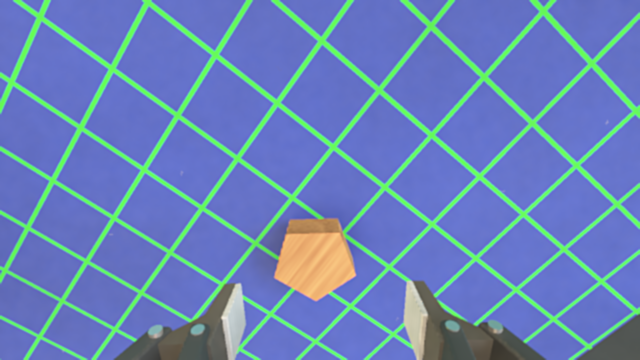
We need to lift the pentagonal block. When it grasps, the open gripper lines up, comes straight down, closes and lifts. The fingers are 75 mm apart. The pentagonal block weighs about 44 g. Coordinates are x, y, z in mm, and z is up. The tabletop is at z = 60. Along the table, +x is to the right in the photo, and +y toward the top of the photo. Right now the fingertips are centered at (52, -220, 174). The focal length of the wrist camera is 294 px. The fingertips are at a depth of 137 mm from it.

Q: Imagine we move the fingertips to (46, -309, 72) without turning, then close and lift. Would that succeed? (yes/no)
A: no

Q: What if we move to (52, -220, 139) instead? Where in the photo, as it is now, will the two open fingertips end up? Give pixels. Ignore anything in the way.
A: (259, 261) and (388, 259)

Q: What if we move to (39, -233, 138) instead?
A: (238, 279) and (364, 278)

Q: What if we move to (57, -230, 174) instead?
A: (256, 321) and (414, 318)

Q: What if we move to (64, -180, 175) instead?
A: (262, 227) and (442, 224)
